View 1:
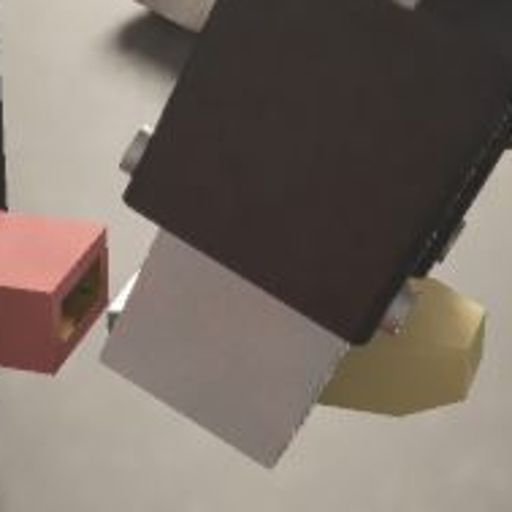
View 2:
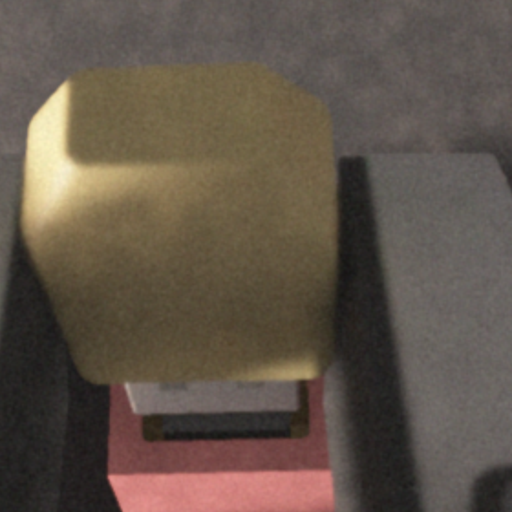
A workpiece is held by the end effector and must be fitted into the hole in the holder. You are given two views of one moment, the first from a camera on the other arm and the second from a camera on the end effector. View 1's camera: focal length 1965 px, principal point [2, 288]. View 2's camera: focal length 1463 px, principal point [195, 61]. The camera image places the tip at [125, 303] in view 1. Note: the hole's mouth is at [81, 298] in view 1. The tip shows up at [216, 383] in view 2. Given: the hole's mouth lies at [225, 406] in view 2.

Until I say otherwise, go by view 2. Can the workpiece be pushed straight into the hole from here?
Yes. It's lined up and straight, so push it straight in.
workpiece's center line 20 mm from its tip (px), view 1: [302, 329]
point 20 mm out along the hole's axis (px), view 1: [256, 323]
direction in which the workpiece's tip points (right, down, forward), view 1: [-0.92, -0.13, 0.36]
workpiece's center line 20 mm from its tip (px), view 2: [196, 266]
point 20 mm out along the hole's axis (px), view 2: [207, 300]
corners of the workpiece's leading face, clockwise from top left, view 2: [135, 356], [298, 351], [300, 411], [134, 415]
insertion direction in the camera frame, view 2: [0.08, 0.54, 0.84]
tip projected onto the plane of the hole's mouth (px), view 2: [221, 406]
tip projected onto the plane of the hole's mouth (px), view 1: [82, 297]

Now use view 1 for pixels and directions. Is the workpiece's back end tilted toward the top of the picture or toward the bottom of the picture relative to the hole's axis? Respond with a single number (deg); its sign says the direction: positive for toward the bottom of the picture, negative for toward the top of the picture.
0
